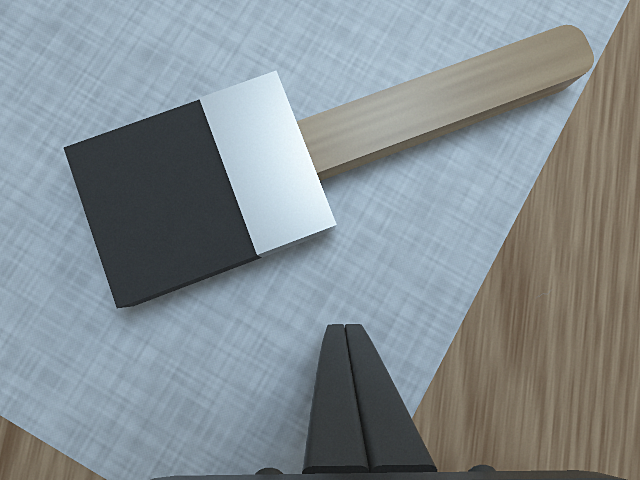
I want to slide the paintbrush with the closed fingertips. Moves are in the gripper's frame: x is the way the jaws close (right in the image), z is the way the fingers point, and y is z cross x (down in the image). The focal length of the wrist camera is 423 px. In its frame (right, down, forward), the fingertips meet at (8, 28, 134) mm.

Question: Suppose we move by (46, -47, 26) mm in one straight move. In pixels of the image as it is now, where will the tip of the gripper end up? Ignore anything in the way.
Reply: (484, 161)

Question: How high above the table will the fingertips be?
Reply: 9 mm

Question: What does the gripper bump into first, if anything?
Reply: Nothing

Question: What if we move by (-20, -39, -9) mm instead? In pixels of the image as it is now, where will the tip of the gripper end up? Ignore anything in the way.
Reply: (275, 228)

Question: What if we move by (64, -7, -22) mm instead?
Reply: (590, 360)

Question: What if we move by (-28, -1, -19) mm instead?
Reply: (248, 371)

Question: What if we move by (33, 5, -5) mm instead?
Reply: (452, 350)
